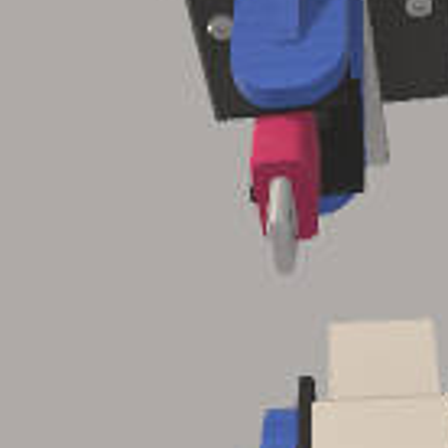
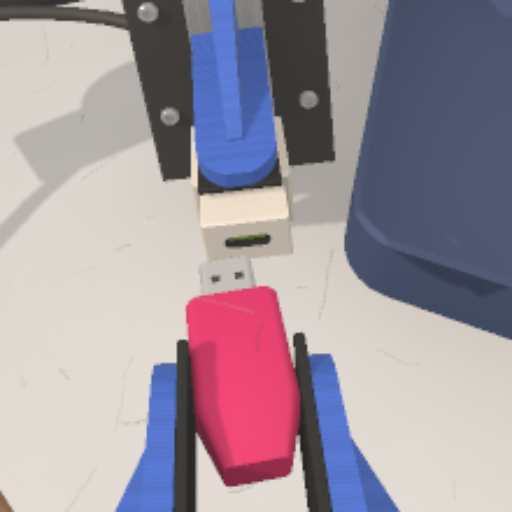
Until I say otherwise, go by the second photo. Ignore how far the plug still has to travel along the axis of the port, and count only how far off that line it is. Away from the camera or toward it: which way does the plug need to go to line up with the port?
away
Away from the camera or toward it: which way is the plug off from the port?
toward
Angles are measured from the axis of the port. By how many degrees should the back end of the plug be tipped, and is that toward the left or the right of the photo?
6°, toward the left.
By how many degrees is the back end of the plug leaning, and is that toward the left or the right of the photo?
6°, toward the right.
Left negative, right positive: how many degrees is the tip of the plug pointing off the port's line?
-6°
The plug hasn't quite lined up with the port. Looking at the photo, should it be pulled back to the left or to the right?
It should be pulled back to the right.
